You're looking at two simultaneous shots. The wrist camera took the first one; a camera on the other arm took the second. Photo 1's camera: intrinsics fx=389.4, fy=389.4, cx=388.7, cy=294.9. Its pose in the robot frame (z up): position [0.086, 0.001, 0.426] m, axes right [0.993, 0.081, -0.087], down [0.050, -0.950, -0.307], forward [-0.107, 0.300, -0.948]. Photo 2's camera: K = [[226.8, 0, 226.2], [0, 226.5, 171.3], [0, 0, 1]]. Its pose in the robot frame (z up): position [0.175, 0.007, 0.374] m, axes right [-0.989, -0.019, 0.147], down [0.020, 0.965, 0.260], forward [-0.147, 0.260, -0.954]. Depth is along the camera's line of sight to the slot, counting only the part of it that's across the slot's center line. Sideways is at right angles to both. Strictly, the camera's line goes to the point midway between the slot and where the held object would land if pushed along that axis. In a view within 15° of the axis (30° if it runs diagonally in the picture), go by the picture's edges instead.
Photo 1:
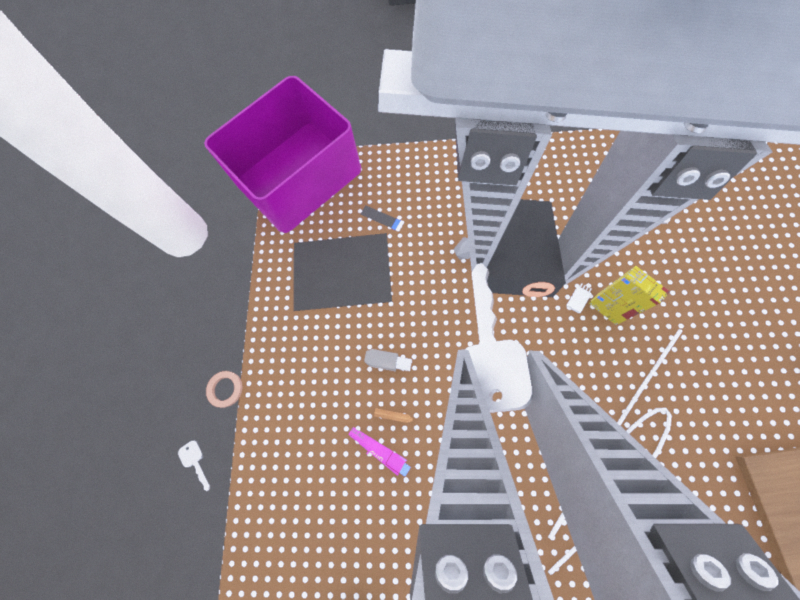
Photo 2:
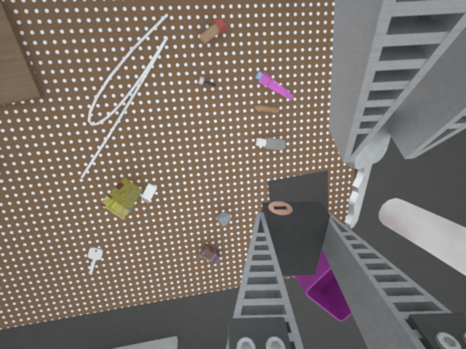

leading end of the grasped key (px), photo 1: (480, 265)
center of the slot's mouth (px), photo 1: (538, 289)
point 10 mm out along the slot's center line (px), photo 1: (541, 311)
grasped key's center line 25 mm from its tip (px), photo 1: (488, 327)
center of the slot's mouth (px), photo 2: (280, 207)
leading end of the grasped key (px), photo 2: (349, 226)
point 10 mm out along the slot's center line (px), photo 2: (282, 191)
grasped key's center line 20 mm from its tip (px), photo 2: (358, 188)
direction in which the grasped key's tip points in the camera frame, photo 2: [0.05, 0.90, 0.44]
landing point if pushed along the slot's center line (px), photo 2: (349, 227)
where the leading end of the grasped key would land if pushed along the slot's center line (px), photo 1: (480, 263)
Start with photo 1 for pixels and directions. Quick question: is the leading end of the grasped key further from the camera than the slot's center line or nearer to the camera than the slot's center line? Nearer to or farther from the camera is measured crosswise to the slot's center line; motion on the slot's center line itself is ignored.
nearer
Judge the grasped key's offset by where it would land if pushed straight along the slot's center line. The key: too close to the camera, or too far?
Too close
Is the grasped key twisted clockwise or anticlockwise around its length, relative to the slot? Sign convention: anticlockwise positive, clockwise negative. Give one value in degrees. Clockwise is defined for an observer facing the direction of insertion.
28.9
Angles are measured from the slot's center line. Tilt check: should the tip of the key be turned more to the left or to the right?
right
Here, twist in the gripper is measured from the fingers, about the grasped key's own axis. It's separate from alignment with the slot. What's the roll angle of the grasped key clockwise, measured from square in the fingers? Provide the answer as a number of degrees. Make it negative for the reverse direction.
-28.9
